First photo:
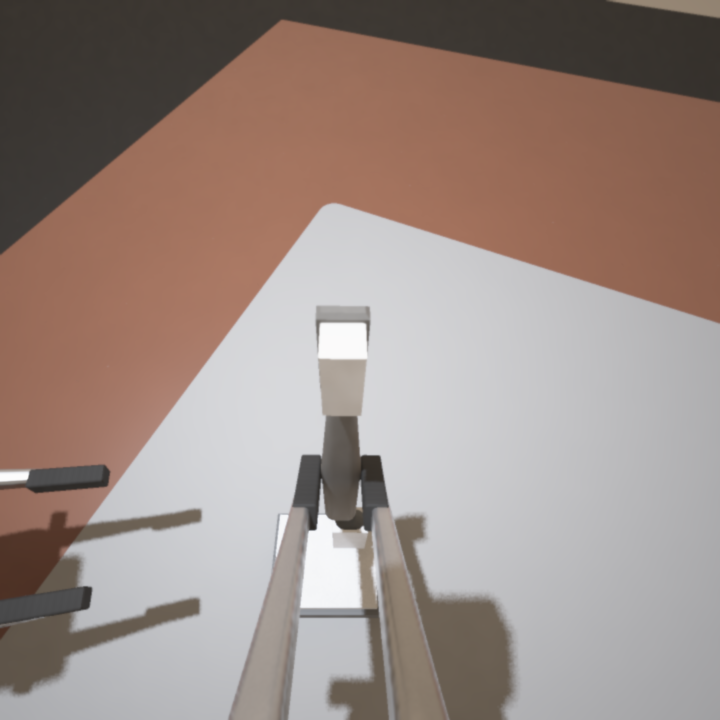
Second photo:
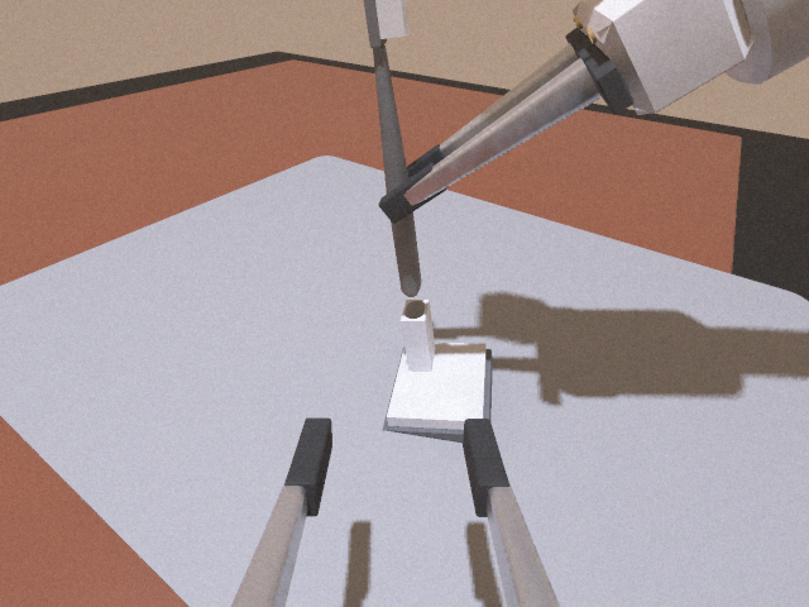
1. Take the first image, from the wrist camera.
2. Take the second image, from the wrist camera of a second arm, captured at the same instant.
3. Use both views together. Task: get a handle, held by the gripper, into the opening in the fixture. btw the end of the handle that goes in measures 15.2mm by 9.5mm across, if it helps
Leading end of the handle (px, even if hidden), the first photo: (340, 512)
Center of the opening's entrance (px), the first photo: (349, 519)
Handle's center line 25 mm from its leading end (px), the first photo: (340, 496)
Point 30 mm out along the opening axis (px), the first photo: (351, 500)
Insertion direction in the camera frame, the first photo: [-0.01, 0.62, 0.78]
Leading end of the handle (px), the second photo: (412, 292)
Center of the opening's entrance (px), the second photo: (415, 309)
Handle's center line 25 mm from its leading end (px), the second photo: (406, 249)
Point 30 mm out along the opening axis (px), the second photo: (408, 261)
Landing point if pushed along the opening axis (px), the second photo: (415, 315)
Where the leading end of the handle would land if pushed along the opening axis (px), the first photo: (340, 521)

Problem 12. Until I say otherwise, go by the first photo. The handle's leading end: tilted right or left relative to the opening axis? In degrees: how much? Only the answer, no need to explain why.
0 degrees

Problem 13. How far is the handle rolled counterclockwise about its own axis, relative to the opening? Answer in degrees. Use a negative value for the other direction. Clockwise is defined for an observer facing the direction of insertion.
0

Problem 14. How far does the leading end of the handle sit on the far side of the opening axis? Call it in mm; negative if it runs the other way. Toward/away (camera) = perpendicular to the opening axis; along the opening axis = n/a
-1.3

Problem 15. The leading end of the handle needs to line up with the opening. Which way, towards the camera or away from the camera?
Away
